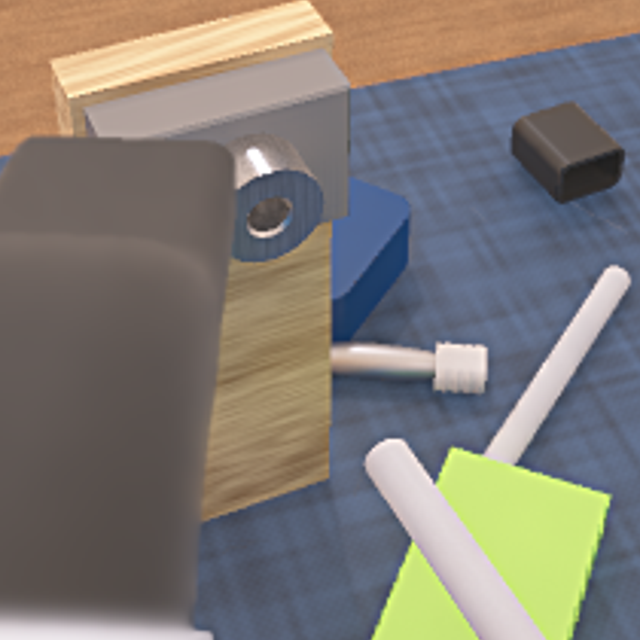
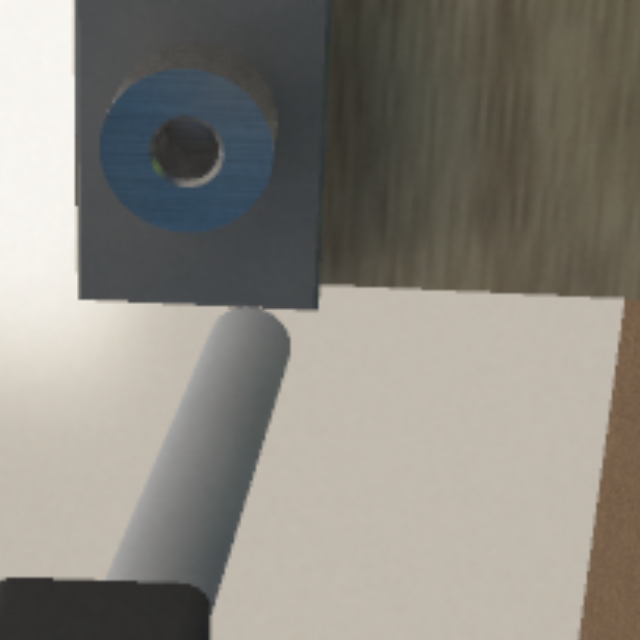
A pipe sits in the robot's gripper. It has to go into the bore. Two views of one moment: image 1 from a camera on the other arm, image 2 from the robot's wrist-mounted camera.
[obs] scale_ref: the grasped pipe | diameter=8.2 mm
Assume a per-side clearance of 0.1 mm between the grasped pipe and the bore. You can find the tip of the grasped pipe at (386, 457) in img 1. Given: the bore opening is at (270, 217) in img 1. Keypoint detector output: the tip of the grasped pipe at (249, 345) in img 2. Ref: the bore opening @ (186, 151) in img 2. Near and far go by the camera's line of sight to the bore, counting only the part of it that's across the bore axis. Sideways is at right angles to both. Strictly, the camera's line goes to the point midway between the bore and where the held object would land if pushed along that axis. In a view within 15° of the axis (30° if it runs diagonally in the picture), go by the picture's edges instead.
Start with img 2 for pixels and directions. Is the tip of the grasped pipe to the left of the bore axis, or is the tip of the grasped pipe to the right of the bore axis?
right
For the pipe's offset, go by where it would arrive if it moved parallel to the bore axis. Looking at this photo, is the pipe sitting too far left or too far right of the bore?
It's sitting too far right.
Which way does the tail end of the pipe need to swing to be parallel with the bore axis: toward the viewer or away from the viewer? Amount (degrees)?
0.4° away
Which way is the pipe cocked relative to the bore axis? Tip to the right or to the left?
right
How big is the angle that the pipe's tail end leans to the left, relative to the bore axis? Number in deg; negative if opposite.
+5.7
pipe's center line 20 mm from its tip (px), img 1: (442, 539)
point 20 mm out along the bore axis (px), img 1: (311, 283)
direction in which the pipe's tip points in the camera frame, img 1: [-0.39, -0.49, 0.78]
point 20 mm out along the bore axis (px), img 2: (170, 209)
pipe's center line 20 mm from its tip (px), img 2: (213, 443)
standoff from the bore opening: 53.4 mm
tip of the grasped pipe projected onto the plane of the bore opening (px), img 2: (273, 158)
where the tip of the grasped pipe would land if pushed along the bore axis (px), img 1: (269, 260)
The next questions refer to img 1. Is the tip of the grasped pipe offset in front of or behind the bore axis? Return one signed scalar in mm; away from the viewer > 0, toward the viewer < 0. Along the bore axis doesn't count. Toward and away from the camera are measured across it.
+10.5
